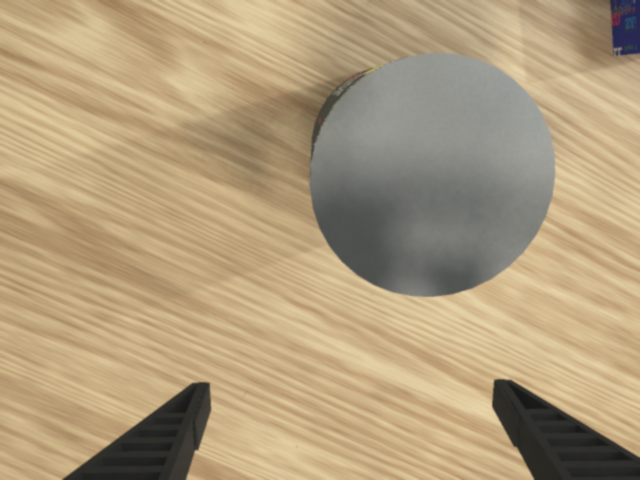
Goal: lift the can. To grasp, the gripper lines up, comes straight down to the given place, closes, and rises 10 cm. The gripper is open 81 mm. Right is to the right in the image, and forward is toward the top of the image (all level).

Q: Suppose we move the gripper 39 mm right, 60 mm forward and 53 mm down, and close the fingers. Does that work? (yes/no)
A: no

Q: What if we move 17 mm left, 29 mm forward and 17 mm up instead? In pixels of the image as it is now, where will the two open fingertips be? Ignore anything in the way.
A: [125, 325] and [454, 322]

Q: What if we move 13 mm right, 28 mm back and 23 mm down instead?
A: [266, 434] and [504, 431]

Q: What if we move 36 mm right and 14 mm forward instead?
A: [337, 350] and [624, 348]

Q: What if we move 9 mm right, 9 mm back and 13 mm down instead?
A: [249, 399] and [507, 397]

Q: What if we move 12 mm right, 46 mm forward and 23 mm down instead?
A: [257, 221] and [521, 219]

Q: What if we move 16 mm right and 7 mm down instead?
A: [269, 383] and [538, 380]
